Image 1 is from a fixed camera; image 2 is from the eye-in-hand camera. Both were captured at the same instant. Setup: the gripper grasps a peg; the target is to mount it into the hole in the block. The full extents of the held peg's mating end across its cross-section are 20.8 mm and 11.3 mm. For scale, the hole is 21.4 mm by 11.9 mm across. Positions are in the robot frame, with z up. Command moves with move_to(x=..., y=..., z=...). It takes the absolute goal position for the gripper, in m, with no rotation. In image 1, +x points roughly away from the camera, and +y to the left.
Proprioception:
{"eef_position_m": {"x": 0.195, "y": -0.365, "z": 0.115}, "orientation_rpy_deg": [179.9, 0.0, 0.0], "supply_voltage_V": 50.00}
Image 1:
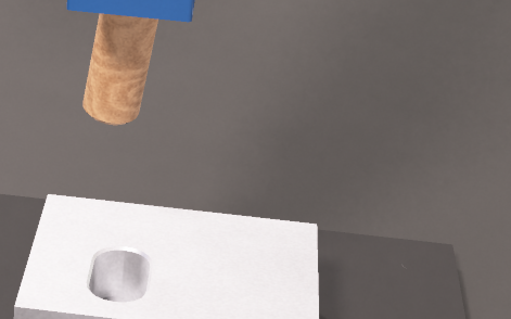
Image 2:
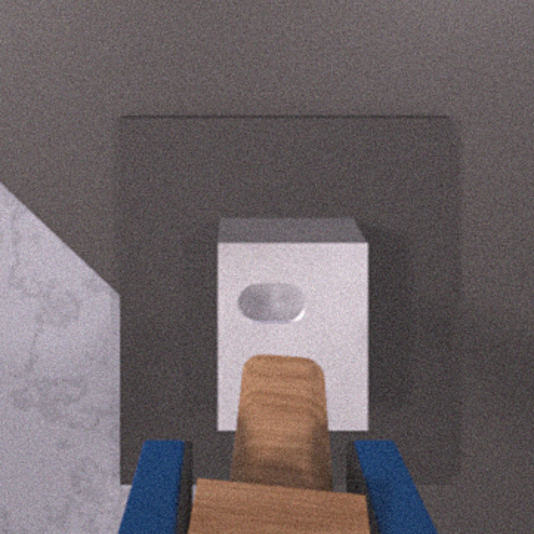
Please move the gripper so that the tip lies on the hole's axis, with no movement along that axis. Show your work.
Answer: Now at {"x": 0.195, "y": -0.365, "z": 0.115}
Move by {"x": 0.000, "y": -0.004, "z": 0.000}
x: 0.195 + 0.000 = 0.195
y: -0.365 - 0.004 = -0.369
z: 0.115 + 0.000 = 0.115
So: move_to(x=0.195, y=-0.369, z=0.115)
